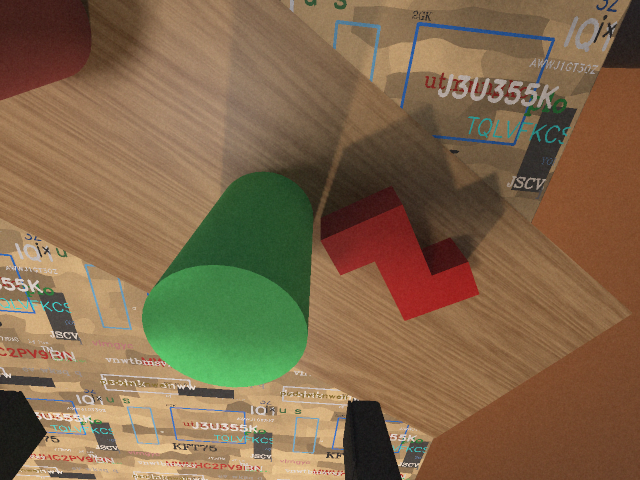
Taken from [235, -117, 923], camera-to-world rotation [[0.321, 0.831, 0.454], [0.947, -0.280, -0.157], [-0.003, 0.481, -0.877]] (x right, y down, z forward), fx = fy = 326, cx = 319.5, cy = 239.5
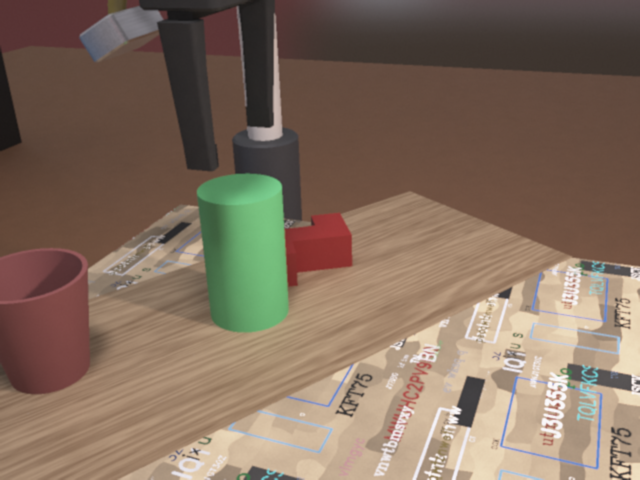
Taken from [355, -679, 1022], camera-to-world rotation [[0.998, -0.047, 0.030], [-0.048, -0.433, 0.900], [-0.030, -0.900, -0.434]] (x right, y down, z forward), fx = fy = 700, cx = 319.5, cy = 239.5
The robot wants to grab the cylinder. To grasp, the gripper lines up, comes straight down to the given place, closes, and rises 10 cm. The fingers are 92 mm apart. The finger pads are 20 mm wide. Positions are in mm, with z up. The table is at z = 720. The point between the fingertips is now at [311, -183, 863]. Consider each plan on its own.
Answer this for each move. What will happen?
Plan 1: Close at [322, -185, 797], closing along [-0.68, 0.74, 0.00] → It's held firmly, and lifts cleanly.
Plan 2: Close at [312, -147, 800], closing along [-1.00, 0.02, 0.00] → It slips out as the fingers close.
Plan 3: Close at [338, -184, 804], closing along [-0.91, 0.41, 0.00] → A finger hits the cylinder on the way in.
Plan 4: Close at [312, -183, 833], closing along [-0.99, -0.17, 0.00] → The fingers miss it, and close on air.
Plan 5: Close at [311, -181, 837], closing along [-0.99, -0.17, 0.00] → The fingers miss it, and close on air.
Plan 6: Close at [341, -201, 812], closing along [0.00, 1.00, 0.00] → It slips out as the fingers close.
